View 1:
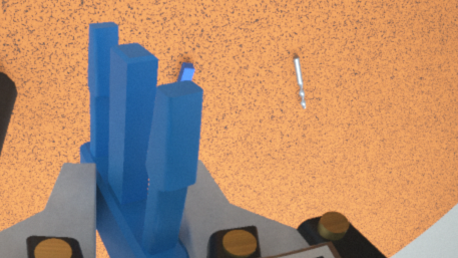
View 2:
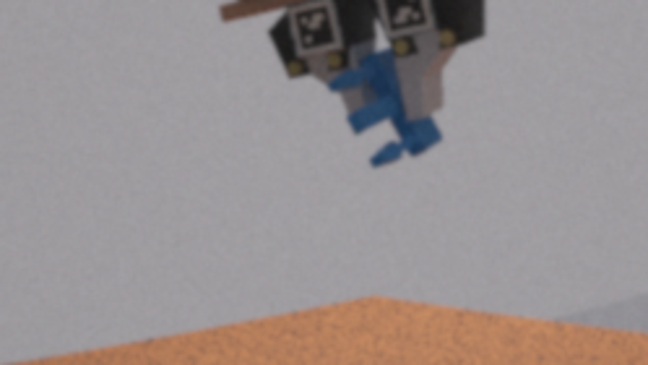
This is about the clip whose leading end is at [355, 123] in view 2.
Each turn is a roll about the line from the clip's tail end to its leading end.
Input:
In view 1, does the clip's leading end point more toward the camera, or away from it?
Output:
Toward
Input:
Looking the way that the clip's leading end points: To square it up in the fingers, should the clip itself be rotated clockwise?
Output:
No
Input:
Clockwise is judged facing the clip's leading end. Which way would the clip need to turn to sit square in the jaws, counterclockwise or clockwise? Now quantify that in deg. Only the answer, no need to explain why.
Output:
18.3° clockwise
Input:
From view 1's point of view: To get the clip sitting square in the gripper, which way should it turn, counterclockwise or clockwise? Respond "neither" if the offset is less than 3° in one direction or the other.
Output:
Clockwise
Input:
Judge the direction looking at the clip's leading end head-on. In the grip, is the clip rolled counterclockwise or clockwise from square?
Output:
Counterclockwise
